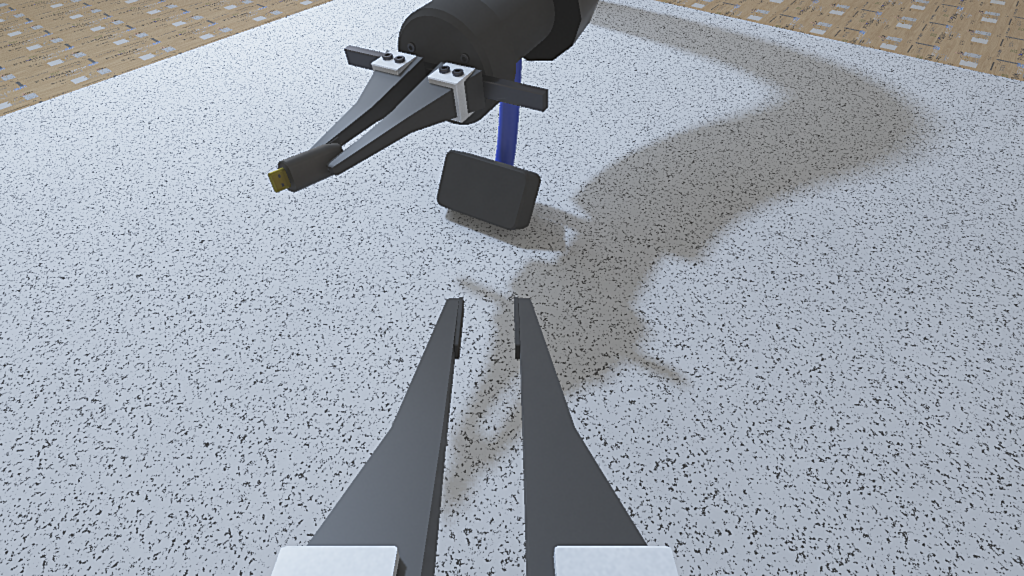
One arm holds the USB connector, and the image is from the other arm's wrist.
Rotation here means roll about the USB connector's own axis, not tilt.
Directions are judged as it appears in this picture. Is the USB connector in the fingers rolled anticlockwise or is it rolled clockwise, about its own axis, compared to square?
anticlockwise
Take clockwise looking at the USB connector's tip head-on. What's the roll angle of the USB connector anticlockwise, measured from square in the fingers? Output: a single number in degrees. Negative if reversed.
+14.9
